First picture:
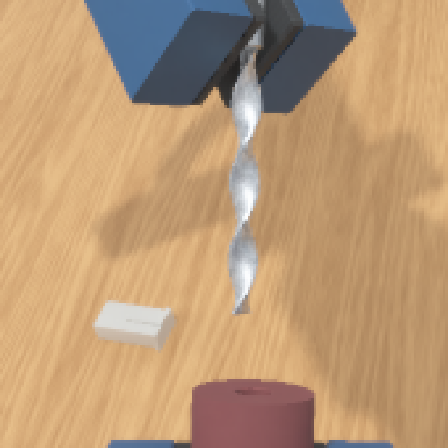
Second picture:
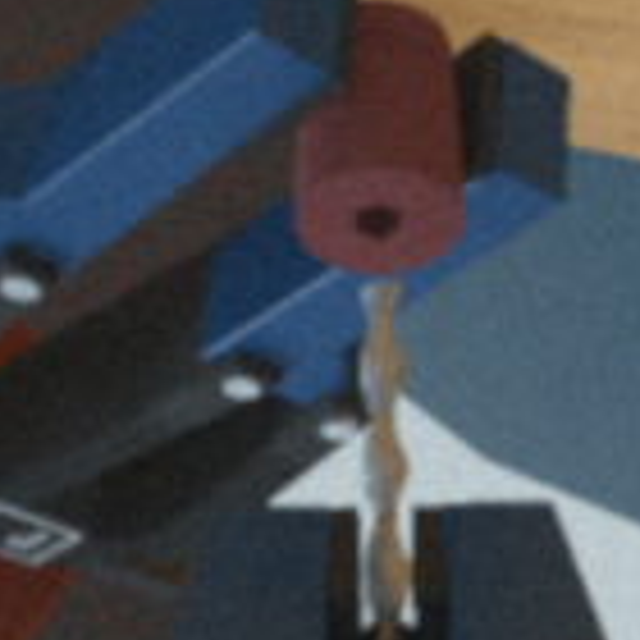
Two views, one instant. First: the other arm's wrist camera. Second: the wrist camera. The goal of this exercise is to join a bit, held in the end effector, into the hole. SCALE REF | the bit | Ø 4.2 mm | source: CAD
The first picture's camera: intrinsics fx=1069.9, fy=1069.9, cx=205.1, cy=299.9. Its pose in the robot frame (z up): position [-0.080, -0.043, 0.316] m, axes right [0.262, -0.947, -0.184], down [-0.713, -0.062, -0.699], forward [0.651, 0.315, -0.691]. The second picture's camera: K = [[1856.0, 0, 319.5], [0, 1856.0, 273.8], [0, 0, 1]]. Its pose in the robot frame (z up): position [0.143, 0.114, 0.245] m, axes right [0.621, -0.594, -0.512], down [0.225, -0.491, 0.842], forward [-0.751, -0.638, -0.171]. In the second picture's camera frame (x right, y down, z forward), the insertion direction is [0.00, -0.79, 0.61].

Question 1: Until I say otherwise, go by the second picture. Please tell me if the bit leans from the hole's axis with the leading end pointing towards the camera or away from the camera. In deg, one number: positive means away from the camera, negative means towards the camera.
0
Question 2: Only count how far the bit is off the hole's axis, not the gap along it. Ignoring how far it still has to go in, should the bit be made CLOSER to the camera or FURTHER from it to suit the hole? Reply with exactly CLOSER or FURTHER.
FURTHER
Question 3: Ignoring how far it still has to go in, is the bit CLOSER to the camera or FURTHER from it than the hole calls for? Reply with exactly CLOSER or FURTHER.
CLOSER
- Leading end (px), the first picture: (241, 312)
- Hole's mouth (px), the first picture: (253, 391)
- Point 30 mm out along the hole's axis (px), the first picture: (260, 168)
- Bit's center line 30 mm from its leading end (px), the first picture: (246, 89)
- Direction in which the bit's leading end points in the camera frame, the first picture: [-0.02, 0.99, 0.12]
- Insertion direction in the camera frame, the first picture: [-0.02, 0.99, 0.12]
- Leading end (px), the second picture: (381, 287)
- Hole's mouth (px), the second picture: (379, 222)
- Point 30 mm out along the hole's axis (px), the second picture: (385, 483)
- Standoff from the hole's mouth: 10.4 mm
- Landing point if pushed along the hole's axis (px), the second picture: (379, 202)
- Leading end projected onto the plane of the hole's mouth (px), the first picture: (239, 387)
